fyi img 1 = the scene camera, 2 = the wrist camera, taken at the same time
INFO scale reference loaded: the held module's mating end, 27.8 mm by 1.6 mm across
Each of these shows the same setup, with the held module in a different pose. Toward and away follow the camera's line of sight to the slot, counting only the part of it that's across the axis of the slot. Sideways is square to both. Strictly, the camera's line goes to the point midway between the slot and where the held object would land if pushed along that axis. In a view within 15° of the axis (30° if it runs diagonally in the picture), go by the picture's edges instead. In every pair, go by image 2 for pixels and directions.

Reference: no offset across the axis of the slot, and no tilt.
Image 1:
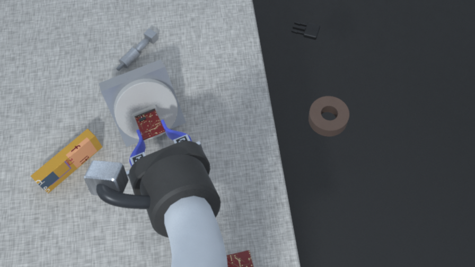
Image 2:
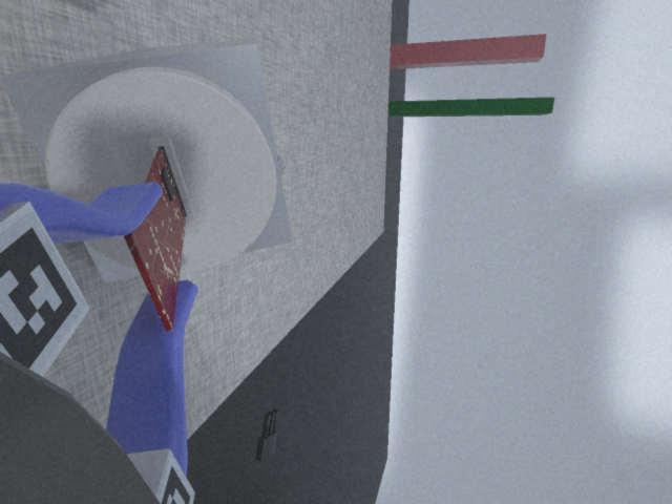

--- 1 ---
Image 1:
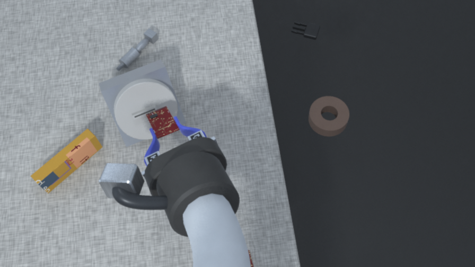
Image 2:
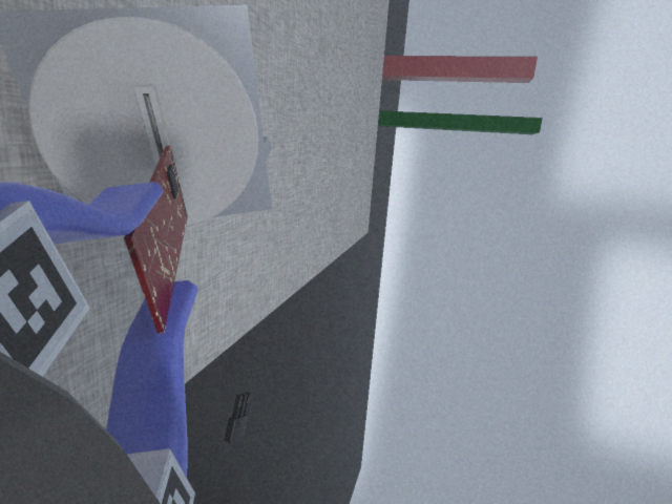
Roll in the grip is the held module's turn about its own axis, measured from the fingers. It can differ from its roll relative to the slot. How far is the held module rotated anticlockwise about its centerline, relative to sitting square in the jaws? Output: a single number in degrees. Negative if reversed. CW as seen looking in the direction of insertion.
-5
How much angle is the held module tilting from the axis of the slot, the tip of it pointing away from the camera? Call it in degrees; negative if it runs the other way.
-3
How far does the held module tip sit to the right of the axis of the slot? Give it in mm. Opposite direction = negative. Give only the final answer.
12
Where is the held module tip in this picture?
[177, 182]
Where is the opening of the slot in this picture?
[155, 132]
